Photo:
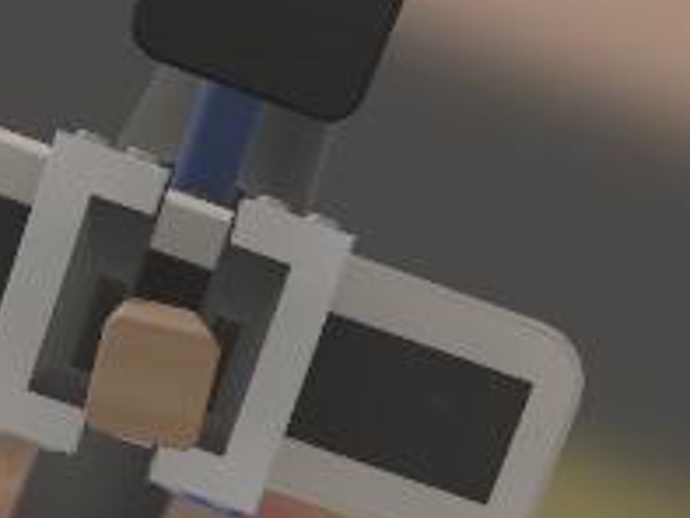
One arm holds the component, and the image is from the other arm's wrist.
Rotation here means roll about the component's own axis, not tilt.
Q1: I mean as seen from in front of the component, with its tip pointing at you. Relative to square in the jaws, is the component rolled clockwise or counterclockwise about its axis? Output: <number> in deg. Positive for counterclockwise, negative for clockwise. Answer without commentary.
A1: 5
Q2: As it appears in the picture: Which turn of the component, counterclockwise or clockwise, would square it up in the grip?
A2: clockwise
